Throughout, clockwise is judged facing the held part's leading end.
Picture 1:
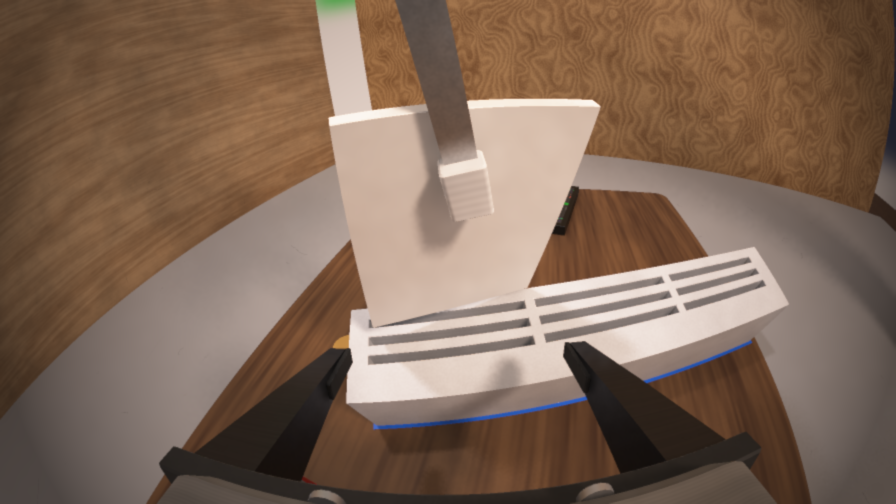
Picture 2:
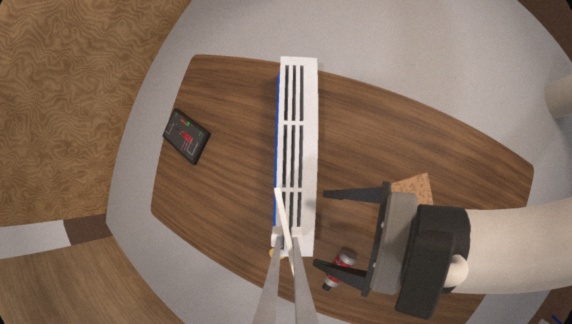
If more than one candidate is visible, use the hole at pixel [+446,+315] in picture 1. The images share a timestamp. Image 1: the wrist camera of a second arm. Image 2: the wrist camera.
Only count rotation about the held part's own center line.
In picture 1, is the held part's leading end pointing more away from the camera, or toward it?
Away

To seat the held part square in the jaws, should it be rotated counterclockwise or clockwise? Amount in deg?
Counterclockwise, 14°
